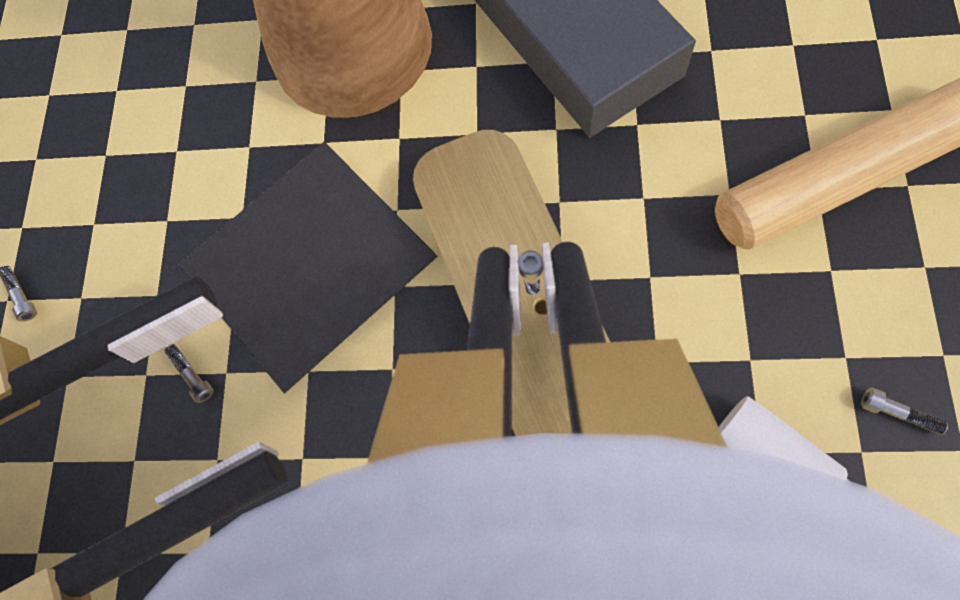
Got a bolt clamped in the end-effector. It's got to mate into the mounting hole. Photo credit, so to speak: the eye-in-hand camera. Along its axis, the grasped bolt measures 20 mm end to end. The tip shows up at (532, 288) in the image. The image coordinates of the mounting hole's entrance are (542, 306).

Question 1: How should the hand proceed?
Move the bolt 2 mm right and 1 mm to the near side. Then guide it straight in.
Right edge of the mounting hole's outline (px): (550, 306)
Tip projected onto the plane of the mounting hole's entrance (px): (533, 302)
